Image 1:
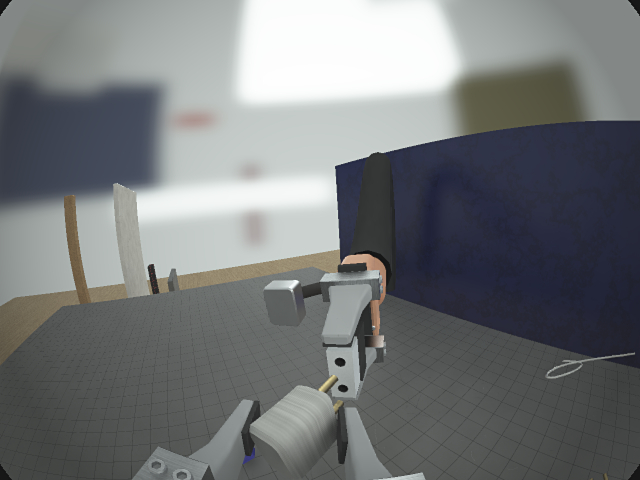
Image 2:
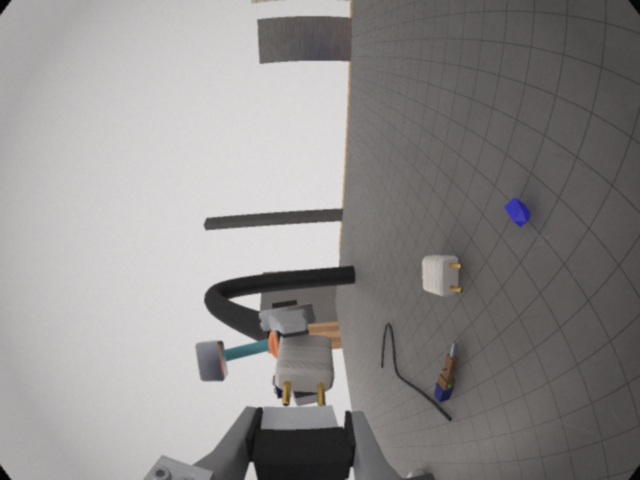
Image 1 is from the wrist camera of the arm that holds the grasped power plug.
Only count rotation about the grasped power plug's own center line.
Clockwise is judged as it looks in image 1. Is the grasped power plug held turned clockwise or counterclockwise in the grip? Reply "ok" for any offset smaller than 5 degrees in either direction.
counterclockwise
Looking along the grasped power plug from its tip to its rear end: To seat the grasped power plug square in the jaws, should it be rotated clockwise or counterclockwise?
counterclockwise
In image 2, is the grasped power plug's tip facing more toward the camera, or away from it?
toward
